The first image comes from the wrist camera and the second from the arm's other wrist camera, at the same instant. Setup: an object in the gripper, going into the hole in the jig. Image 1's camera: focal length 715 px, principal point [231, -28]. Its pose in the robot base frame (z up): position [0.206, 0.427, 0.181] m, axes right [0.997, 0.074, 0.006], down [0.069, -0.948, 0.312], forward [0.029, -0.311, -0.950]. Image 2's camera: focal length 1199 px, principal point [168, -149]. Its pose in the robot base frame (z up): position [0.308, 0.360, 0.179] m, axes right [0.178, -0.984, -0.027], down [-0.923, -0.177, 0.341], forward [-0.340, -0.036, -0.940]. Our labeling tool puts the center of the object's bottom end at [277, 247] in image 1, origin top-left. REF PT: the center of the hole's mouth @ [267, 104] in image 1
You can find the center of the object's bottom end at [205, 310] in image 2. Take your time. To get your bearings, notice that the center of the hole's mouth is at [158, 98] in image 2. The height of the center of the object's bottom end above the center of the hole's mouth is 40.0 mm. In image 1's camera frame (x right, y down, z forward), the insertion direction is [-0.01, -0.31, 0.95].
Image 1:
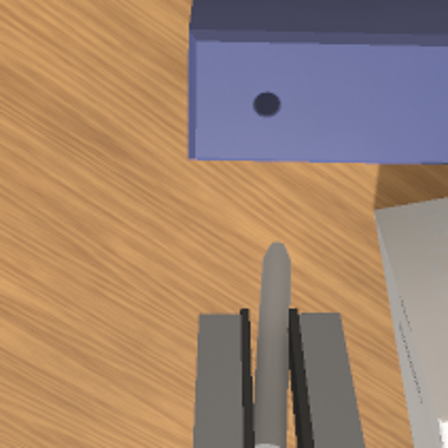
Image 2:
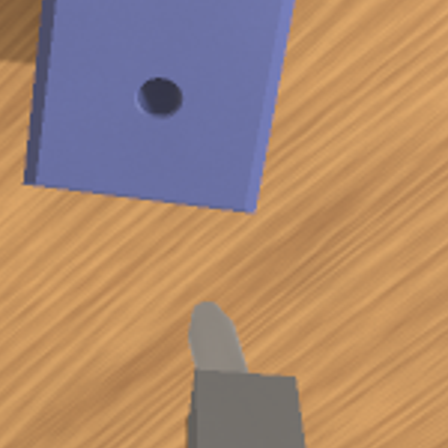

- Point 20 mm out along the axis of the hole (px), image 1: [272, 153]

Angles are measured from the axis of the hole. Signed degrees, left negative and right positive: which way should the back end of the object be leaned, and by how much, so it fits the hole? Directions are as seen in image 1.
+7°

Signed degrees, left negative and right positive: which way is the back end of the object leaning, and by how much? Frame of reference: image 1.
-7°
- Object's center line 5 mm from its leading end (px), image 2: [216, 349]

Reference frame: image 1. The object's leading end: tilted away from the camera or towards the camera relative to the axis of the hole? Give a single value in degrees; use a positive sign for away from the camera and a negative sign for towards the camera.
-13
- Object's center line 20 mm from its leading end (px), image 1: [272, 358]
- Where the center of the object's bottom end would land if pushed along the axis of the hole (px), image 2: [204, 104]

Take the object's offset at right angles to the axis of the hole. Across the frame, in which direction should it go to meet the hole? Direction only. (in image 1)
right

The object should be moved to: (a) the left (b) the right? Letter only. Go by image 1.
b
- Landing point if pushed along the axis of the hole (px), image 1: [265, 129]

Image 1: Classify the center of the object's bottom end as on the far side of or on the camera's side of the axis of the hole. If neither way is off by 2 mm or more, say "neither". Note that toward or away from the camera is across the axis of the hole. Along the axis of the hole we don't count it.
Far side
